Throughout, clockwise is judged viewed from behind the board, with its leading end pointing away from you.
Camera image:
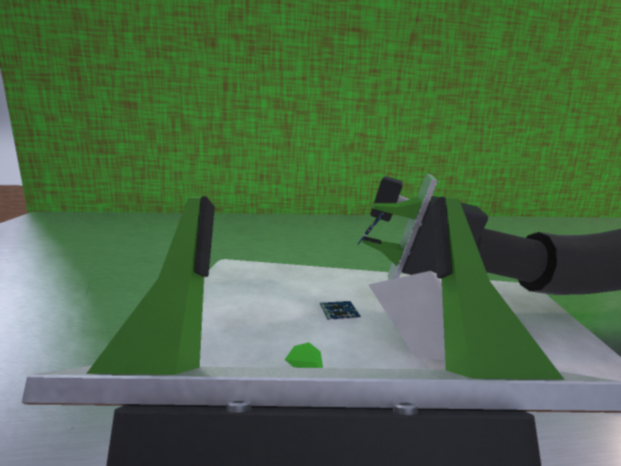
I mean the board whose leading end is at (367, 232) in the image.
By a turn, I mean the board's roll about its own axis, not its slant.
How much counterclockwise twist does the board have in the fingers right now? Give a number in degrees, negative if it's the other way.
19
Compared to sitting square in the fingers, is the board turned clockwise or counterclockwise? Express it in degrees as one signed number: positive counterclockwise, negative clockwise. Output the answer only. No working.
19
